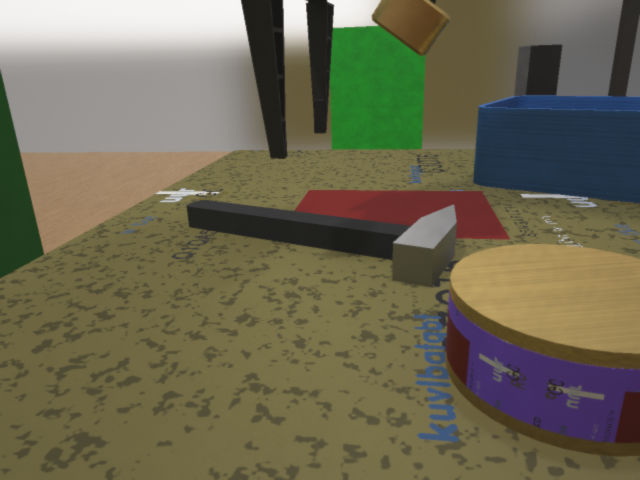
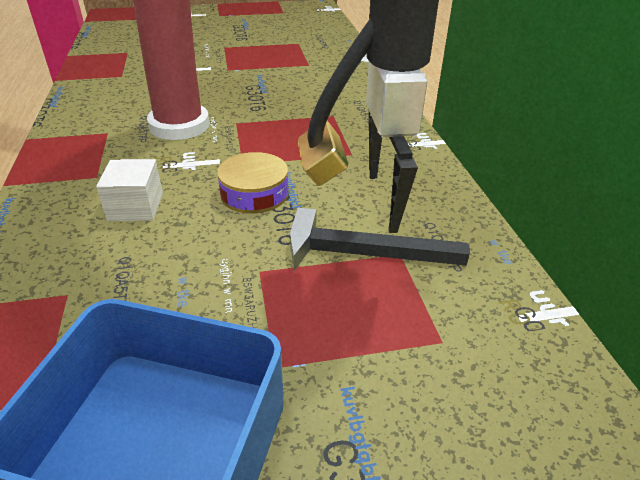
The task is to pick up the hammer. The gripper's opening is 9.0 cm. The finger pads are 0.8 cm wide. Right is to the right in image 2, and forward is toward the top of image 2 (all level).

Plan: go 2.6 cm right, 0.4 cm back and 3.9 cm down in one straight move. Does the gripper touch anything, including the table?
No.
